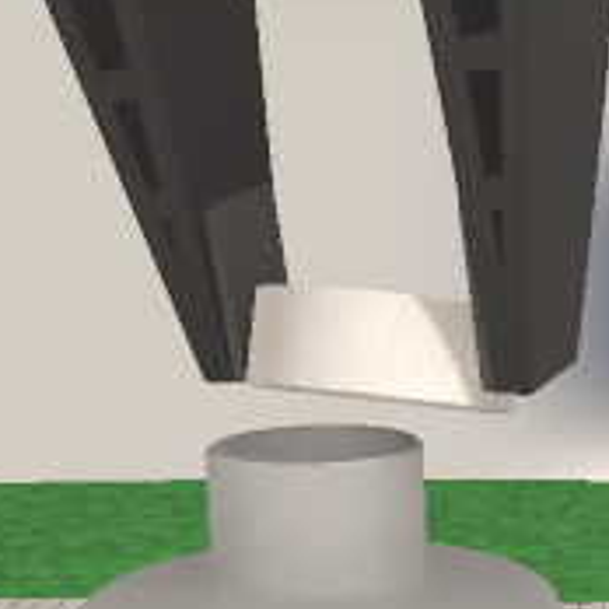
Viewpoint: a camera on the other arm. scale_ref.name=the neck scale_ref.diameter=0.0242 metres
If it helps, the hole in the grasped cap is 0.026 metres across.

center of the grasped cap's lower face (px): (380,399)
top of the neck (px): (314,443)
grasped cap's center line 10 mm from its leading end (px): (389,312)
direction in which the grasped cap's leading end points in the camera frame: [-0.11, 0.98, 0.16]
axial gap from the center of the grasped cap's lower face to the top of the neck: 3.9 mm
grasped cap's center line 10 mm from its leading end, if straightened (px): (377,311)
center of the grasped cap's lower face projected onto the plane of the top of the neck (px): (380,433)
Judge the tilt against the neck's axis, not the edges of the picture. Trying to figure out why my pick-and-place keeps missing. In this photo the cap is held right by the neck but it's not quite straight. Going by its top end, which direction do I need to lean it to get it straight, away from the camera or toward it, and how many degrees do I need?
Toward the camera, 10°
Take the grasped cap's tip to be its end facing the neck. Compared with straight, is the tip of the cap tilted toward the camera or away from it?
The tip is tilted 10° toward the camera.
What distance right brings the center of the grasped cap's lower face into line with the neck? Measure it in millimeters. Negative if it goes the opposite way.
-7.5
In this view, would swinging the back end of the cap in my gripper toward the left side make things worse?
No
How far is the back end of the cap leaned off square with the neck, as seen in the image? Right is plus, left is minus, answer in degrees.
8°
